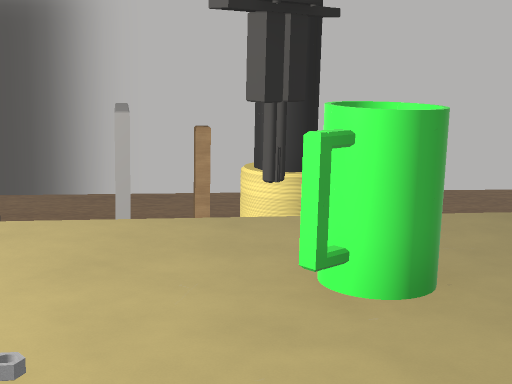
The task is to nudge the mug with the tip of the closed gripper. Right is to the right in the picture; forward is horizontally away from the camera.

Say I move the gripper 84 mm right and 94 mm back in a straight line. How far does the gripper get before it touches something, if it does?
About 40 mm
